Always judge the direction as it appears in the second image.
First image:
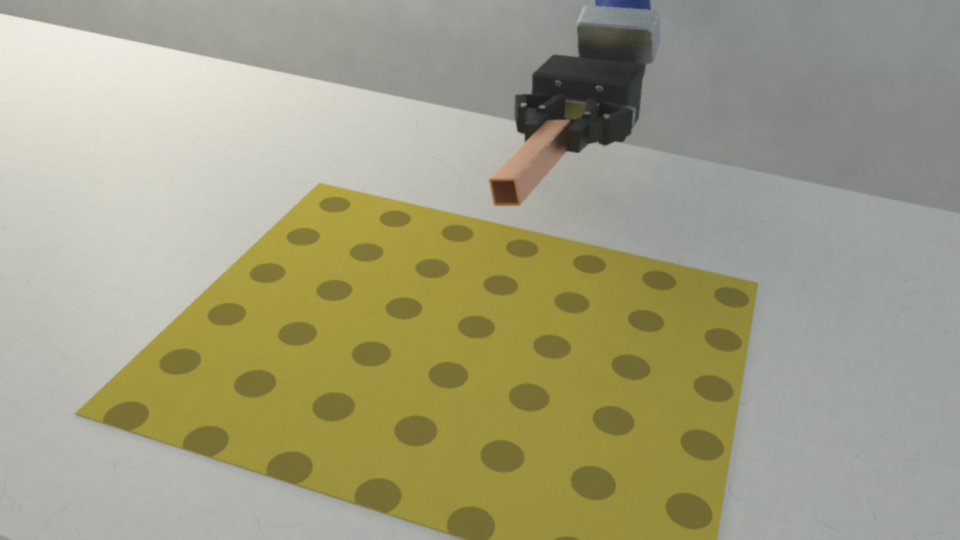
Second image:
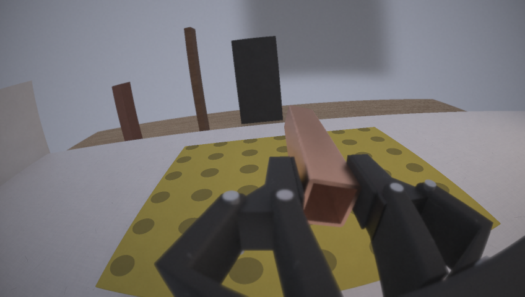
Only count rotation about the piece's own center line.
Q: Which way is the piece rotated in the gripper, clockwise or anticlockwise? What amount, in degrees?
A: Clockwise, 11°
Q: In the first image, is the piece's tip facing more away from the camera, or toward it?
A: Toward
